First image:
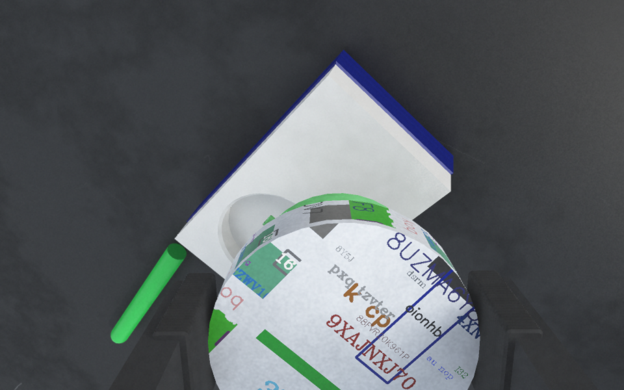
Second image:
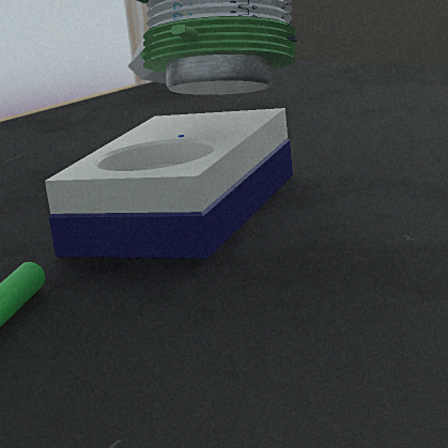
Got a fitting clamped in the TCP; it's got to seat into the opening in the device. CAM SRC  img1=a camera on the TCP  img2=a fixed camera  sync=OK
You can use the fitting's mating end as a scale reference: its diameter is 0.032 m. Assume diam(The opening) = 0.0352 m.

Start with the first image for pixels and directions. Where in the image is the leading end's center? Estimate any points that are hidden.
(337, 261)

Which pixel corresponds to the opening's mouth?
(270, 241)

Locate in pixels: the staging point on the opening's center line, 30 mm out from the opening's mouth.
(239, 303)

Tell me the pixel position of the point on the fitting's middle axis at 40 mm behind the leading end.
(342, 338)

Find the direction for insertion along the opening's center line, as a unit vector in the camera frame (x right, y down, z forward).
[0.23, -0.50, 0.84]

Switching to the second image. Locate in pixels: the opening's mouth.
(154, 154)

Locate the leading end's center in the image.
(218, 88)

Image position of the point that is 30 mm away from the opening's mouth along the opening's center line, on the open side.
(141, 53)

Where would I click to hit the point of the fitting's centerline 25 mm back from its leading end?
(218, 5)

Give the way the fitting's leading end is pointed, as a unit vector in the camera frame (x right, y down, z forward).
[0.01, 1.00, 0.05]

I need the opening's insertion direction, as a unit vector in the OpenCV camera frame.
[0.16, 0.93, 0.33]

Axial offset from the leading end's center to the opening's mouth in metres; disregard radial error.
0.014 m

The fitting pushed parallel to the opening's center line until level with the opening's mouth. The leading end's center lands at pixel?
(223, 134)

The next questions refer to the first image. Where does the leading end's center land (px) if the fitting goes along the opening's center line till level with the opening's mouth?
(345, 233)

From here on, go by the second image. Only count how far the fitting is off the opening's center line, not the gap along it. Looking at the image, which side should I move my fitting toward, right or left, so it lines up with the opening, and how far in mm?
Left, 21 mm

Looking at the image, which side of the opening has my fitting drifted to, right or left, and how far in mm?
Right, 21 mm

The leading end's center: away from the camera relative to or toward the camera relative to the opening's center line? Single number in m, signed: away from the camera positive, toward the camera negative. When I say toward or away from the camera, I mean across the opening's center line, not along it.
0.015

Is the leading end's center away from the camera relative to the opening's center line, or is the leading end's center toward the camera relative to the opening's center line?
Away

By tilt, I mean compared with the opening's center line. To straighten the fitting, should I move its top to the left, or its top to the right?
Top to the left

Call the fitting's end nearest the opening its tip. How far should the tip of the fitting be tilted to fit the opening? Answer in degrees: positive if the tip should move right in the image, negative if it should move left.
+7°

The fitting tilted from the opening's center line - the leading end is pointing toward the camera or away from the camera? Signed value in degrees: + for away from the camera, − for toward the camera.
-17
